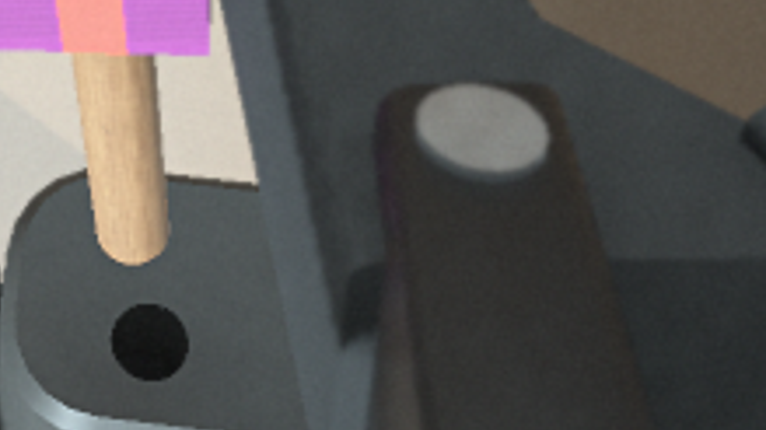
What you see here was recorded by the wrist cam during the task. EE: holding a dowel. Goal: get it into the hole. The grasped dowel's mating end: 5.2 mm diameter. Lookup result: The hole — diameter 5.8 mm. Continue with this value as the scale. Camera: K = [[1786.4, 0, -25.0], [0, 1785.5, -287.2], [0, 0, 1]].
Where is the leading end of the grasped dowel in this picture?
[133, 229]

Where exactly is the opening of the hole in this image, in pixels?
[149, 341]

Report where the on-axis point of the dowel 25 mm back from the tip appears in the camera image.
[112, 43]

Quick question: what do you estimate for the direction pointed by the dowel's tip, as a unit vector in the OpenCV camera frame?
[0.12, 0.67, 0.74]

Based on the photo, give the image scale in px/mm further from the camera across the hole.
13.4

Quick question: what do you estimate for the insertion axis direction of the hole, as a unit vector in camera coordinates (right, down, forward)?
[0.00, 0.61, 0.79]

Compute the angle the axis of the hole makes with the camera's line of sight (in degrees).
19 degrees

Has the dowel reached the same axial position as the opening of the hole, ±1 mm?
no

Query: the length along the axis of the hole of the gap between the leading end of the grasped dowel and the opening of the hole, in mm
10.4 mm

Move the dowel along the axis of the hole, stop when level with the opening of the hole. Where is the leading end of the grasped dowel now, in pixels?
[123, 282]

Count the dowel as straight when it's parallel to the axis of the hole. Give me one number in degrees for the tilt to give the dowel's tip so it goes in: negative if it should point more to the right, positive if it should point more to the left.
+7°

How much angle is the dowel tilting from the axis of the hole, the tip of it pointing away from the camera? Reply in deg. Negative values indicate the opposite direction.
-3

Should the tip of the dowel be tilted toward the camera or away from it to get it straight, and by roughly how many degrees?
Away from the camera, 3°

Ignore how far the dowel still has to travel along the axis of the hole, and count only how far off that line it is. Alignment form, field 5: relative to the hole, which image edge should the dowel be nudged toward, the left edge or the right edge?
Right edge

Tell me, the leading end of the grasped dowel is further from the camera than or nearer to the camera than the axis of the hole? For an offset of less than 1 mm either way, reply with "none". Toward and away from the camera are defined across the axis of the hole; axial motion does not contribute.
further

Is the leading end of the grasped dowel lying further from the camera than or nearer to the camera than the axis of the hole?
further

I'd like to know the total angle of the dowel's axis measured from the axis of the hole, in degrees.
8 degrees
